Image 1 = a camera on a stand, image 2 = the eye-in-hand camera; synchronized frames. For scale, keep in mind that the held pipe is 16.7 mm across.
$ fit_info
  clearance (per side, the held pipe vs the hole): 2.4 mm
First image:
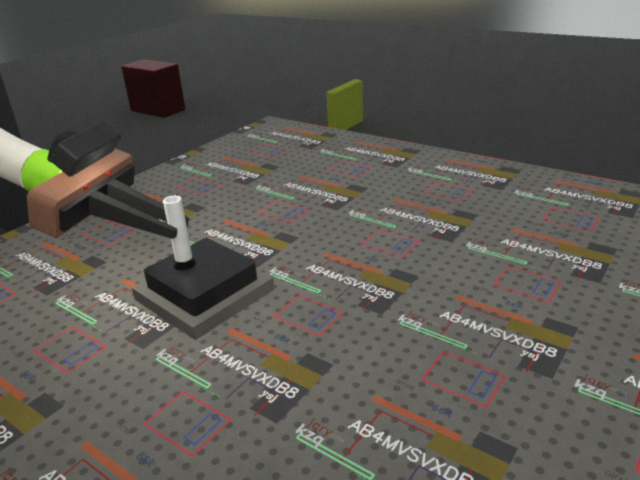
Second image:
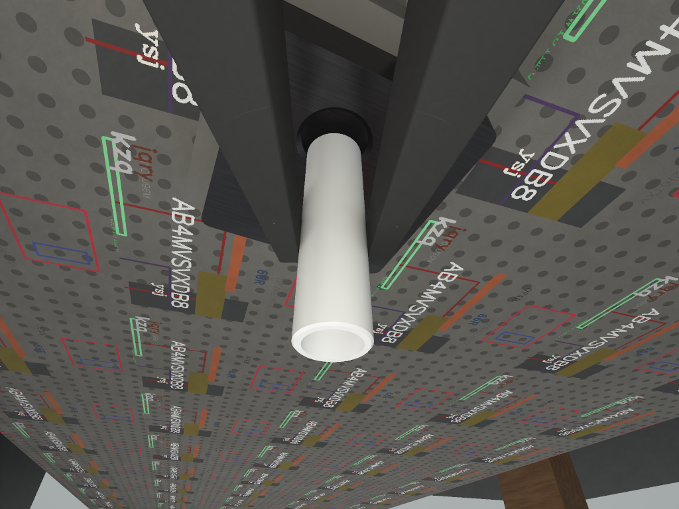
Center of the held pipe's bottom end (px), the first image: (183, 257)
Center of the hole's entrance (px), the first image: (184, 263)
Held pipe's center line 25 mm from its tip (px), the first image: (179, 235)
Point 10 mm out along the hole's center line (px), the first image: (183, 255)
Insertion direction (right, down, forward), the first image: [0.06, 0.87, 0.49]
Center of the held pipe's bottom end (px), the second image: (334, 157)
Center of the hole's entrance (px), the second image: (334, 143)
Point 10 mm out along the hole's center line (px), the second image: (334, 162)
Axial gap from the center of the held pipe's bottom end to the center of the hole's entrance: 7.2 mm
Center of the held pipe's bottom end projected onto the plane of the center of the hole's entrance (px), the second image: (334, 143)
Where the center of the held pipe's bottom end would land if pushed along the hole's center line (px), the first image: (184, 263)

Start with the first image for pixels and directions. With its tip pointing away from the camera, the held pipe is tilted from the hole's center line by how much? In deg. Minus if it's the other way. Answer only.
0

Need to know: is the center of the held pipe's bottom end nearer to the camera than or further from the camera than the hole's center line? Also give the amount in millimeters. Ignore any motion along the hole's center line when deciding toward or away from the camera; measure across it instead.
0.1 mm nearer

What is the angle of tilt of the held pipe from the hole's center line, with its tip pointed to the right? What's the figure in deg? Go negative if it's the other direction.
0
